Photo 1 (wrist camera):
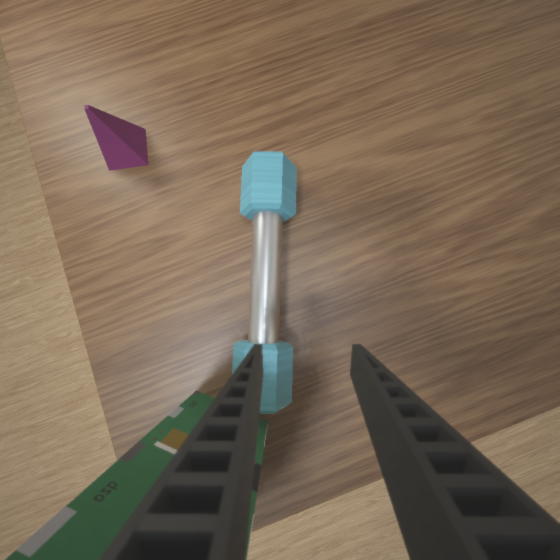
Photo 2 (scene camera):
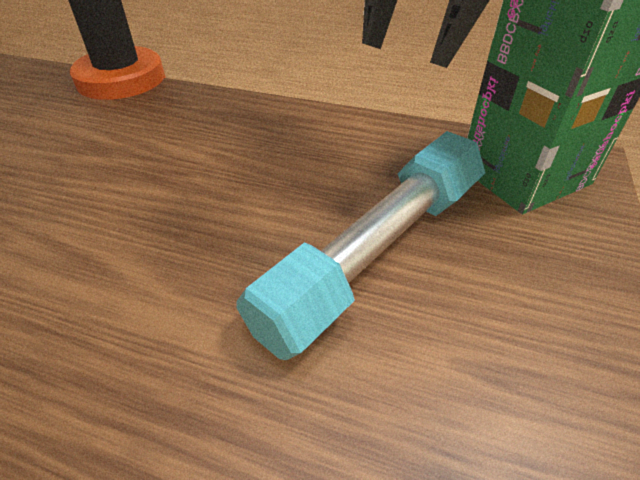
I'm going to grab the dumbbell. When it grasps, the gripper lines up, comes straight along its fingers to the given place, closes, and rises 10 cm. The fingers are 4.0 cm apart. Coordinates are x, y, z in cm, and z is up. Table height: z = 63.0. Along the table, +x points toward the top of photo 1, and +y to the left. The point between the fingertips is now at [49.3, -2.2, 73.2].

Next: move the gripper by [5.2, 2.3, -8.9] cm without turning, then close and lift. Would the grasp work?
Yes

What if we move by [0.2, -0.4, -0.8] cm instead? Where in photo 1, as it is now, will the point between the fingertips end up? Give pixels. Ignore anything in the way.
[312, 353]

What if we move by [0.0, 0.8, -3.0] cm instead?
[288, 349]

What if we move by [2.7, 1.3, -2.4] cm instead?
[279, 301]

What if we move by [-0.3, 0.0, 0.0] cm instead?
[306, 365]
